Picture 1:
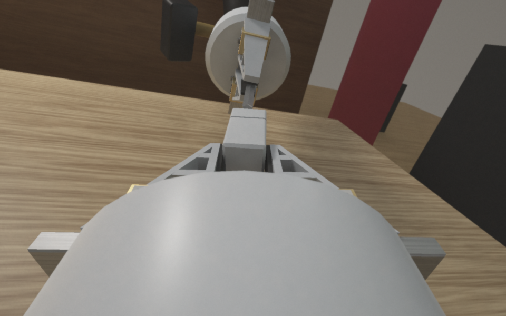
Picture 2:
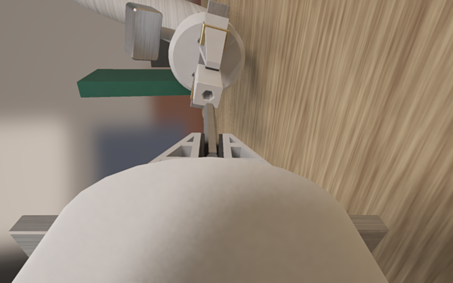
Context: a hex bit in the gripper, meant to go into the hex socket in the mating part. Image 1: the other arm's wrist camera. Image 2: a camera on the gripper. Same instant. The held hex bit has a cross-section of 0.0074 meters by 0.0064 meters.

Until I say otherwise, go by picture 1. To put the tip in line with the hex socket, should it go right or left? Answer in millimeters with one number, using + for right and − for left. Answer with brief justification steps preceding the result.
Tip at (247, 109), hex socket at (248, 125)
Gap along the axis ≈ 20.0 mm
Pushed straight in, it lands at (244, 124)
Its miss has a component of 4.1 px left
Scale that way ≈ 1.85 px/mm
Offset = 4.1 / 1.85 = 2.2 mm
Answer: 2.2
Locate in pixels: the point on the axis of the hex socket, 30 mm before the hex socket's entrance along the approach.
(251, 103)
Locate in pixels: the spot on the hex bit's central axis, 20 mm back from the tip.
(249, 97)
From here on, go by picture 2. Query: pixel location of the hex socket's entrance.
(207, 95)
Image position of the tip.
(209, 107)
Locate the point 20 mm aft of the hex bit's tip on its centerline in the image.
(210, 124)
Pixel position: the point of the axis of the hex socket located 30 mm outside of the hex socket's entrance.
(208, 118)
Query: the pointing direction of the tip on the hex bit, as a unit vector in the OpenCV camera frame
[-0.09, -0.63, 0.78]
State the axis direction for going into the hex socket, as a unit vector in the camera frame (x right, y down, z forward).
[-0.08, -0.63, 0.77]
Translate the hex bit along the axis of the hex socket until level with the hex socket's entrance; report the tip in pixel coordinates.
(208, 92)
